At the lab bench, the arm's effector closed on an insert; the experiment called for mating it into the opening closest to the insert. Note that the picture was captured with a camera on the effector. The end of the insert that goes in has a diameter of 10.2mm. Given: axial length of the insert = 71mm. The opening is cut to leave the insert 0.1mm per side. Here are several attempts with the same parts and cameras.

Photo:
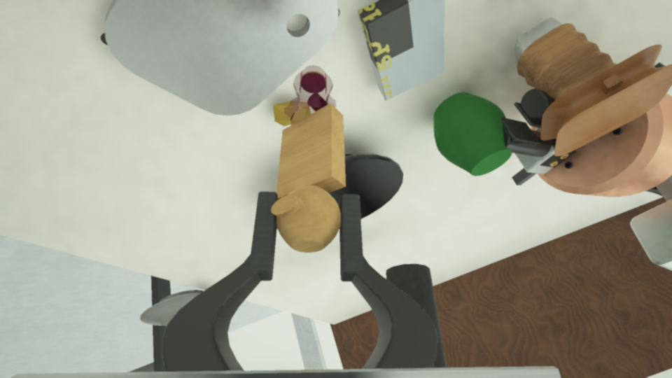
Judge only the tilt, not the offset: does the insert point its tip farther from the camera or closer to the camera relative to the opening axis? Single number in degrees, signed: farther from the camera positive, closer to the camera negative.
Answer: 5
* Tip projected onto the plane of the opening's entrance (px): [295, 33]

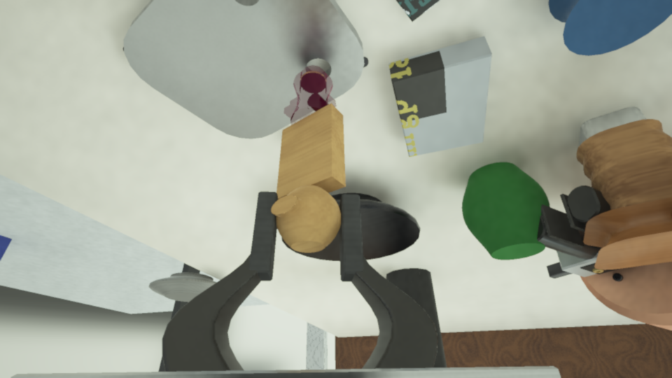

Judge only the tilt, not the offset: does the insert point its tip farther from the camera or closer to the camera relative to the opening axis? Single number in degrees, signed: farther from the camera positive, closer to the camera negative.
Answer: 0
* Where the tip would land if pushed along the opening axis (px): [313, 69]

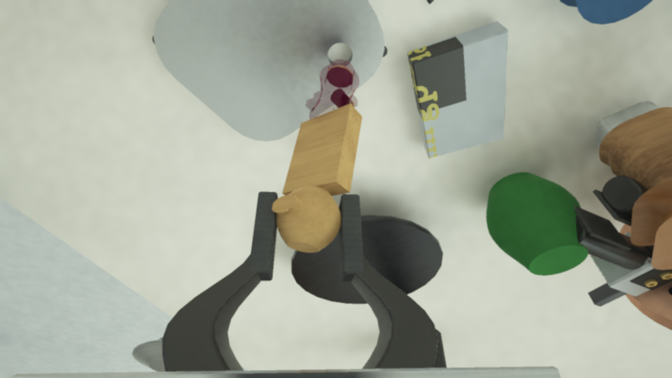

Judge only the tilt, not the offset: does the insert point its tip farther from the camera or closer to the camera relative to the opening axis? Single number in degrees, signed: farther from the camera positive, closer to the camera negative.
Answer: -17
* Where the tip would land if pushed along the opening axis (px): [340, 55]
